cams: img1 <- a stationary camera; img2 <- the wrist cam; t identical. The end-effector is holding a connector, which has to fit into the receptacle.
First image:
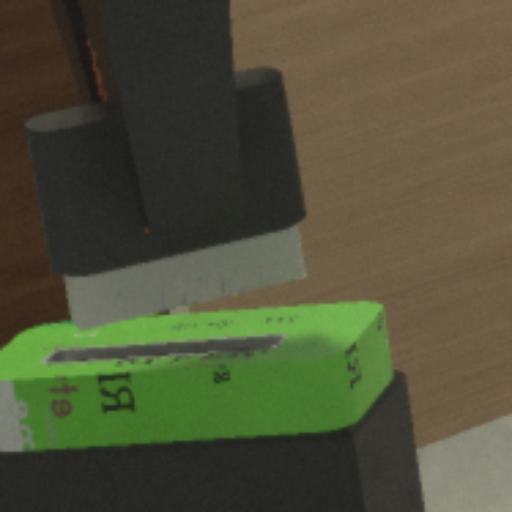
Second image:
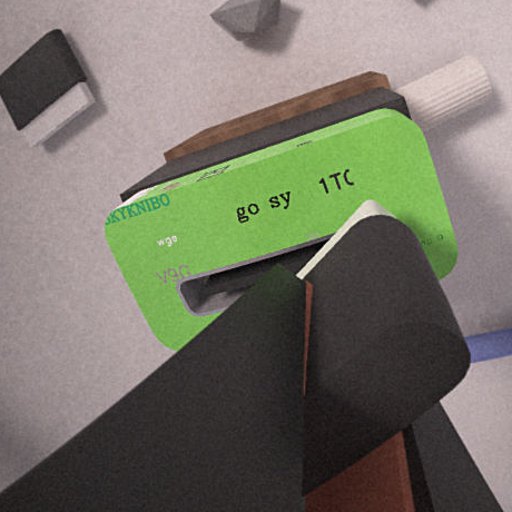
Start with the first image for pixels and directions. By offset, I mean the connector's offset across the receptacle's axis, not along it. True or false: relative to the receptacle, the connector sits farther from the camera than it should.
False

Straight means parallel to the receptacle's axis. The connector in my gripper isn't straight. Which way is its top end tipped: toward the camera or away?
Toward the camera.

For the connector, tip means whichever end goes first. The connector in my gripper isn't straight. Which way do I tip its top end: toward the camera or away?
Away from the camera.

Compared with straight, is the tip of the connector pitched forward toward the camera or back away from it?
The tip is pitched back away from the camera.

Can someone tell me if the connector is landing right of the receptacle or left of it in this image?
It's landing right of it.

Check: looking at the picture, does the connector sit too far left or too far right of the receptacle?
Too far right

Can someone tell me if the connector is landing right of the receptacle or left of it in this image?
It's landing right of it.
